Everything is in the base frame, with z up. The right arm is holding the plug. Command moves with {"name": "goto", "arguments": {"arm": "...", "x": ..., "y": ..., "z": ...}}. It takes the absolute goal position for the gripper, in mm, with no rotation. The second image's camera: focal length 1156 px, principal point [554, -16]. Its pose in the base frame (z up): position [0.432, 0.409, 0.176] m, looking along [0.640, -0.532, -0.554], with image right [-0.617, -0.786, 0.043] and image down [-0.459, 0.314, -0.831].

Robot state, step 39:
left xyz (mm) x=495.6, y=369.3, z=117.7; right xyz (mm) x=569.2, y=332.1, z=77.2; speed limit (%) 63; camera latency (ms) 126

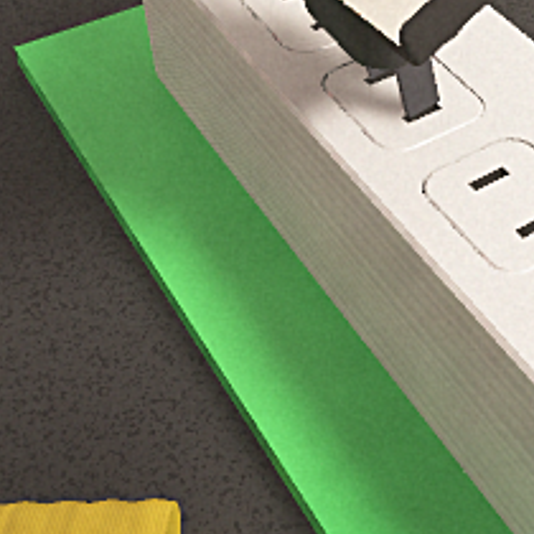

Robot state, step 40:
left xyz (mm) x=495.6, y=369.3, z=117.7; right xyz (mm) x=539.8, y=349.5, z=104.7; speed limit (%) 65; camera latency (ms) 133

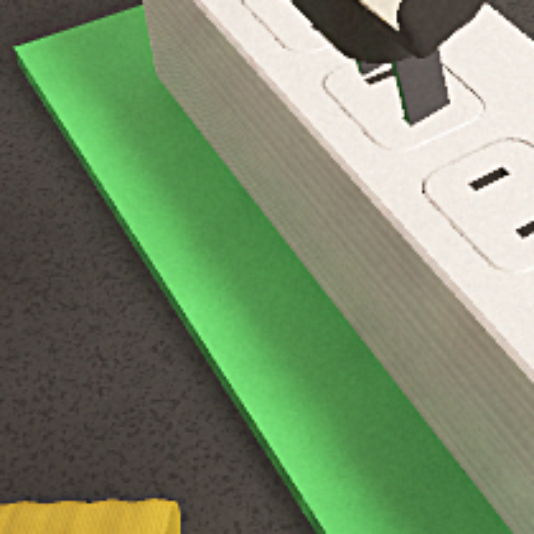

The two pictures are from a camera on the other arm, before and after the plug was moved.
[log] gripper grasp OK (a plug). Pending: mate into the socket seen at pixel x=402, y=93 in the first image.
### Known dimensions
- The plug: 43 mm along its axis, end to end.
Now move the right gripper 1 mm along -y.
{"name": "goto", "arguments": {"arm": "right", "x": 539.8, "y": 348.5, "z": 104.7}}
